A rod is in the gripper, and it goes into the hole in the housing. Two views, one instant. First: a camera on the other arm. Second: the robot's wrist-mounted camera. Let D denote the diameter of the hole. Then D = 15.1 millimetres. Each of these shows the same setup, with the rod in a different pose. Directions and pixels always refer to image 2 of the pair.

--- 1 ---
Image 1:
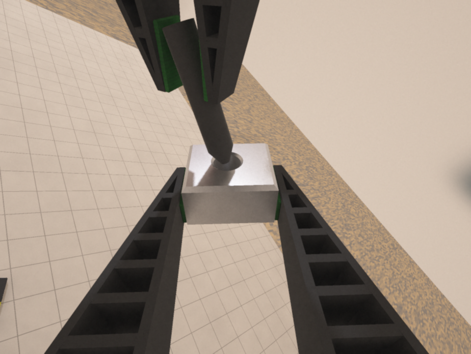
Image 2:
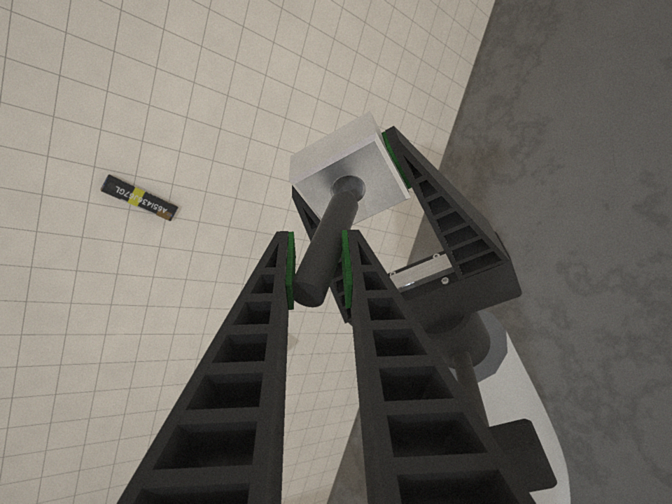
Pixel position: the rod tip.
[348, 195]
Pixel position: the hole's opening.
[348, 190]
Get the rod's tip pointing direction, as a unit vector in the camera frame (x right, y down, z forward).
[0.26, -0.66, 0.70]
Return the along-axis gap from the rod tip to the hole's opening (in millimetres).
1 mm

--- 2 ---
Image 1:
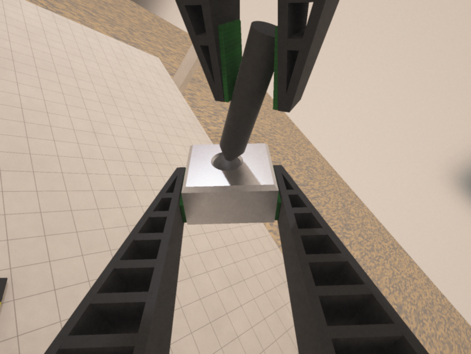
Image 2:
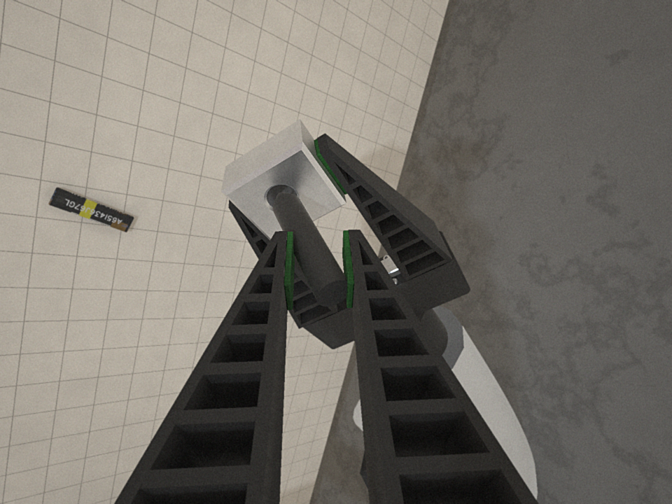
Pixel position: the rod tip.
[281, 196]
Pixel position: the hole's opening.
[281, 198]
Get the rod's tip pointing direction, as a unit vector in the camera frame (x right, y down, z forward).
[-0.39, -0.64, 0.66]
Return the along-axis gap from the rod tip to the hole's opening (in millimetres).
1 mm

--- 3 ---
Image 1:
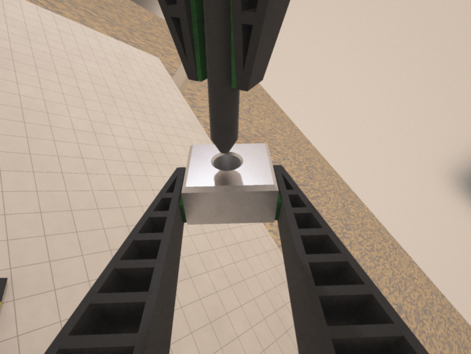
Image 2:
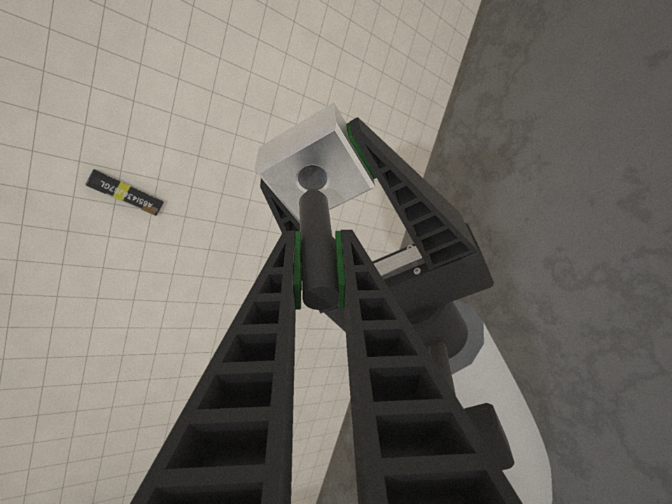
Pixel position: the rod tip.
[312, 192]
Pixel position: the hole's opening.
[312, 179]
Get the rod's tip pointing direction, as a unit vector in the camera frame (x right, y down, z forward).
[-0.09, -0.70, 0.70]
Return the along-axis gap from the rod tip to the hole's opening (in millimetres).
8 mm
